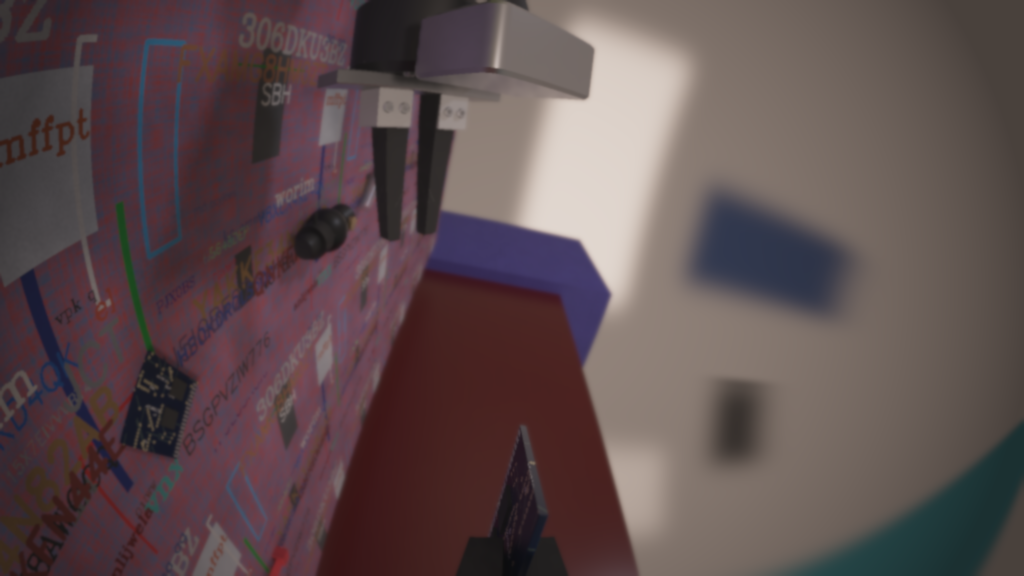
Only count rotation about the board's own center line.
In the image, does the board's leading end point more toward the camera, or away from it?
away
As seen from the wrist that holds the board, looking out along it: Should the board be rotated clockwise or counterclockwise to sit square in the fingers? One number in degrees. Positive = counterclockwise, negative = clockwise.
14
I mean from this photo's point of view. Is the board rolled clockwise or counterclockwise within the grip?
clockwise
